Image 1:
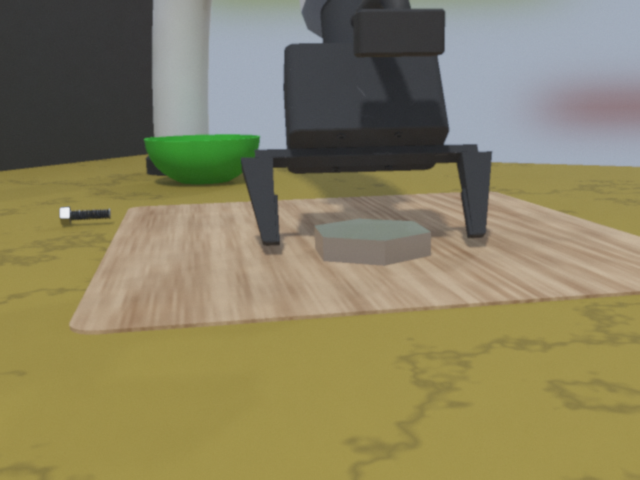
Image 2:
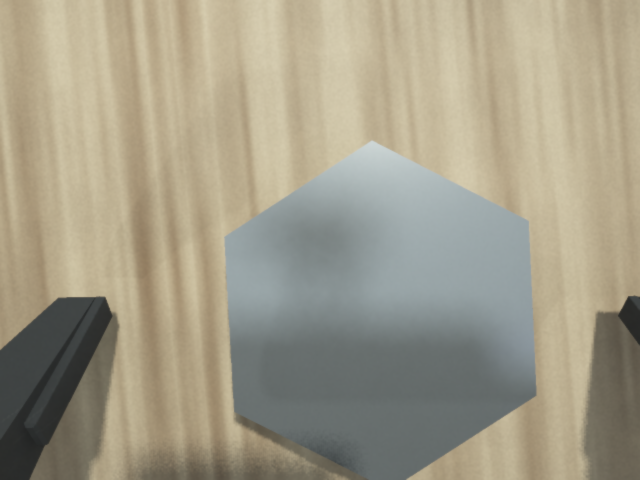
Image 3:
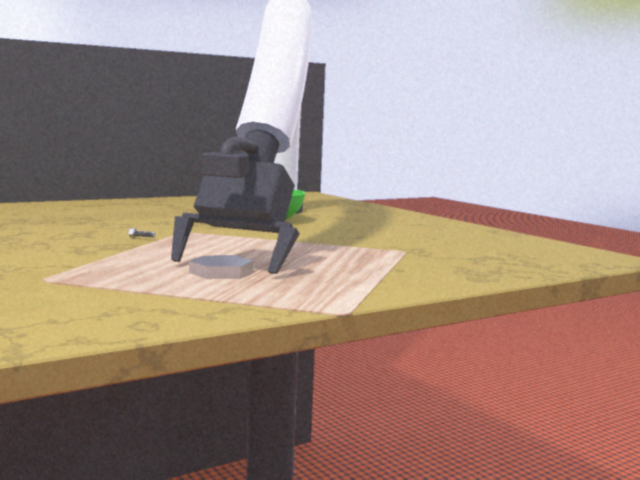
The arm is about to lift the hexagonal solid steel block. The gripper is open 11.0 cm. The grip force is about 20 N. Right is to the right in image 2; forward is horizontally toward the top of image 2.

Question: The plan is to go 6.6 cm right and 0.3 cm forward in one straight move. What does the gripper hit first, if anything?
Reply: The hexagonal solid steel block
